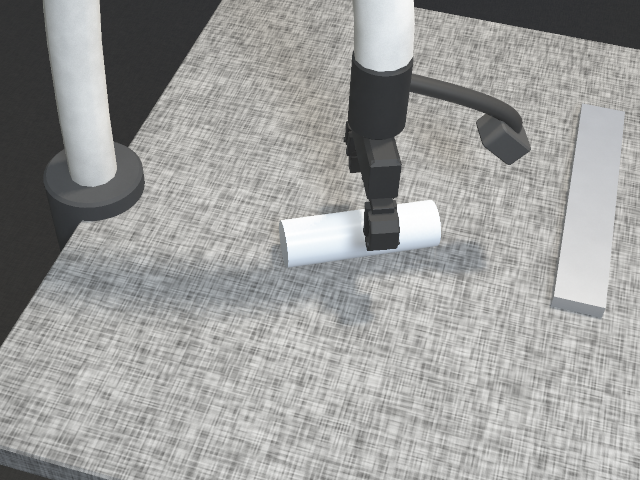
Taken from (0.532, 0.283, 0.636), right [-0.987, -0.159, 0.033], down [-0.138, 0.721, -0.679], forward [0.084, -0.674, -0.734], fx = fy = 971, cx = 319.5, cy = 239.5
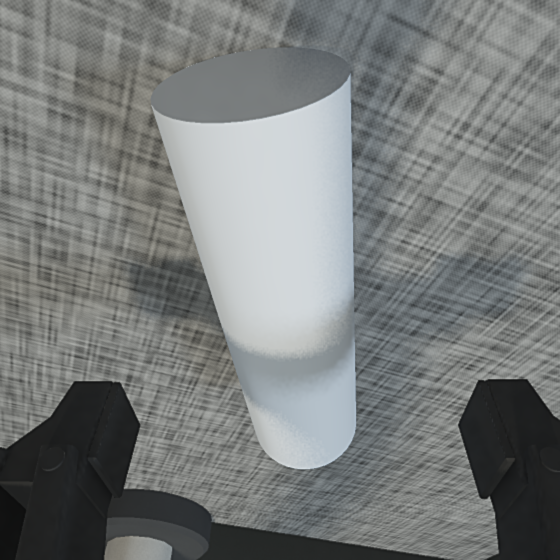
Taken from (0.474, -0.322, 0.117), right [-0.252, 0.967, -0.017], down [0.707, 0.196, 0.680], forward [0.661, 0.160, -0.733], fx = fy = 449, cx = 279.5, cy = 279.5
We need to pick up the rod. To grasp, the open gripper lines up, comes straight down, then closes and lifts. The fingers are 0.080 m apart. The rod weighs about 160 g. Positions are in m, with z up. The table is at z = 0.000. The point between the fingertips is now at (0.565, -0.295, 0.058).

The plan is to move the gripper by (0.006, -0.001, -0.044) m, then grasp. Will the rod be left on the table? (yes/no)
no

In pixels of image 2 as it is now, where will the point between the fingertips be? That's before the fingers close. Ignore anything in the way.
(287, 291)

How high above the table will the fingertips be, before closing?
0.014 m
